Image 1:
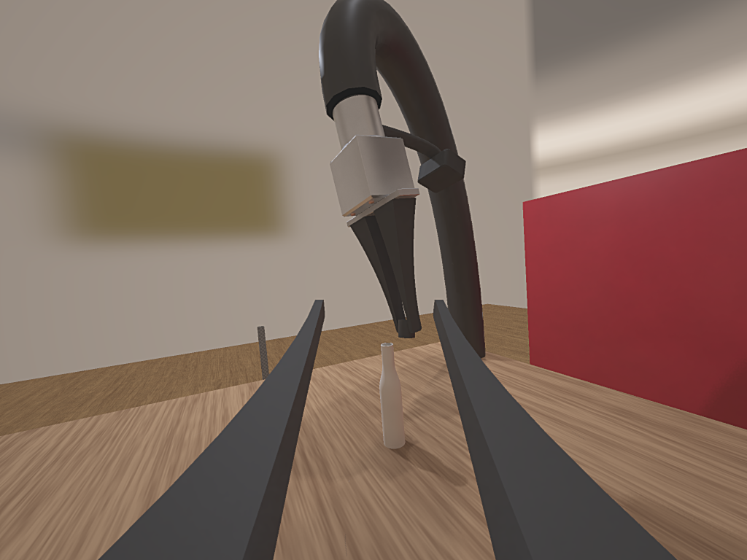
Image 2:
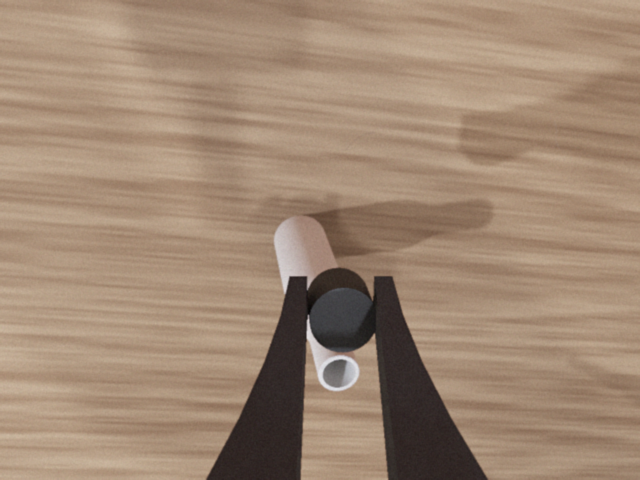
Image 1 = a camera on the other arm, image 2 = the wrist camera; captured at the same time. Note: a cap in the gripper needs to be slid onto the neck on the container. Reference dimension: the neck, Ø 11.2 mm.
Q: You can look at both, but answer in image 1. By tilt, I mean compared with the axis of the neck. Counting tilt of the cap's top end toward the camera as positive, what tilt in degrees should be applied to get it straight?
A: 9°

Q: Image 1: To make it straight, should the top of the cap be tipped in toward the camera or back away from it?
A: It should be tipped 9 degrees in toward the camera.

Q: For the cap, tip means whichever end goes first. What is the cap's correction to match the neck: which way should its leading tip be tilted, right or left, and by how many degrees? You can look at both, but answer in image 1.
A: Right, 4 degrees

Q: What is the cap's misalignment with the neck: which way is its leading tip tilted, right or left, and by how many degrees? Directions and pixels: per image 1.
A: Left, 4 degrees

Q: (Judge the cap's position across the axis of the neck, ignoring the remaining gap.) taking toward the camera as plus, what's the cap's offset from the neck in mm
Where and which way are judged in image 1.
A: -15 mm

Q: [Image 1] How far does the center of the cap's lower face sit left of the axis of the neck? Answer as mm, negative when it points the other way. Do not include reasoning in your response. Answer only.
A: -19

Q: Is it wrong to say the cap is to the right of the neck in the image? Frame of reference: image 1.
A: No
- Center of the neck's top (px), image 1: (387, 344)
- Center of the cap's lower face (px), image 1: (406, 337)
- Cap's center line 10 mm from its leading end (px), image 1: (406, 327)
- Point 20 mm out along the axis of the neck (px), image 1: (385, 322)
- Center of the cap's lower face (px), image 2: (337, 297)
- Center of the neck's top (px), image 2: (339, 373)
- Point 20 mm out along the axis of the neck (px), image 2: (352, 419)
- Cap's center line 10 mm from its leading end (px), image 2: (341, 310)
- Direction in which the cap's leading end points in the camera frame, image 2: [-0.07, -0.24, 0.97]
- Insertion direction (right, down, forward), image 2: [-0.15, -0.39, 0.91]
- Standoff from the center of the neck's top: 2 mm
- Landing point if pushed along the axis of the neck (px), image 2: (336, 294)
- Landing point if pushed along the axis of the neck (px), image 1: (406, 339)
